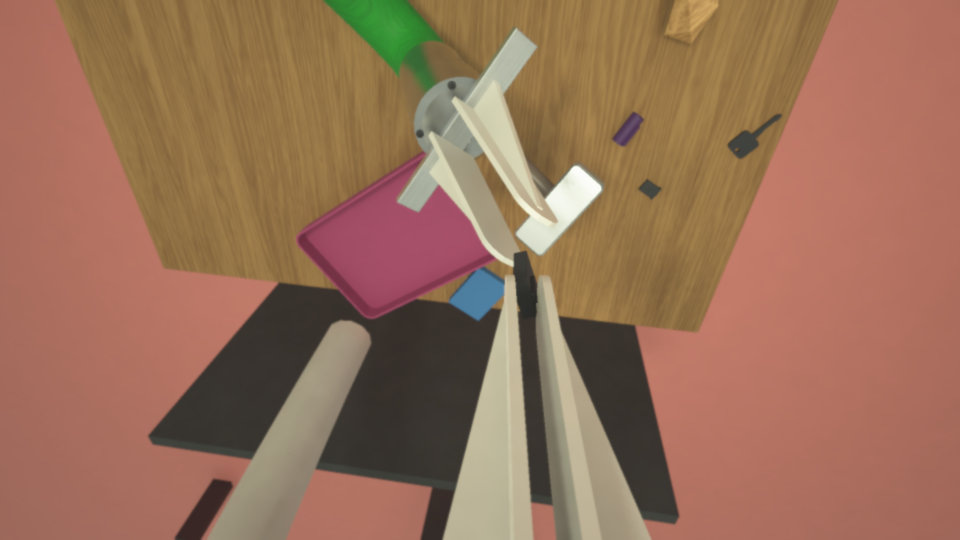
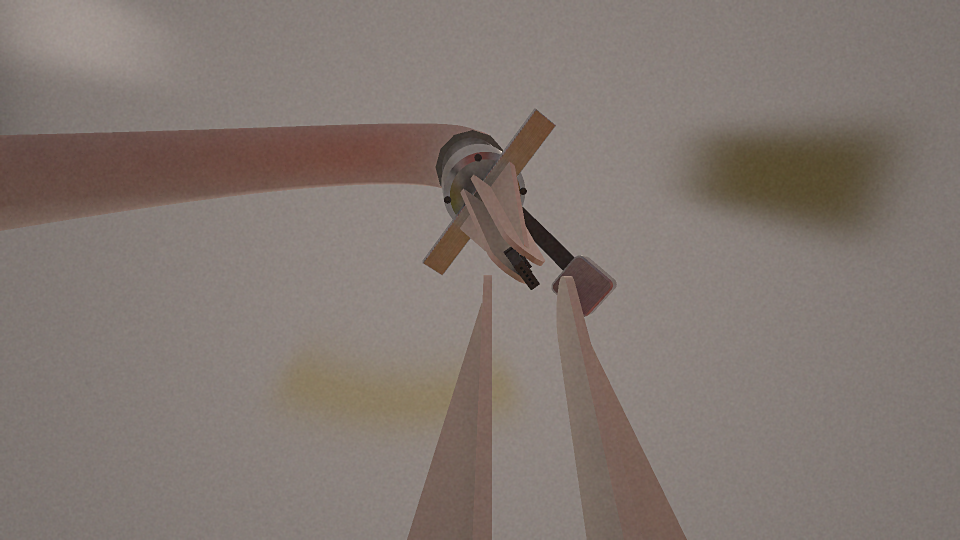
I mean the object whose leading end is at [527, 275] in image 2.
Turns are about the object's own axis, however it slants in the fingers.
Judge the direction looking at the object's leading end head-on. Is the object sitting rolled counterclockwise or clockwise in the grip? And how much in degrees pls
17.8 deg clockwise

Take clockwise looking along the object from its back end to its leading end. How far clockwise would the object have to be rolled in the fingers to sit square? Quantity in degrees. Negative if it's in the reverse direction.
17.8
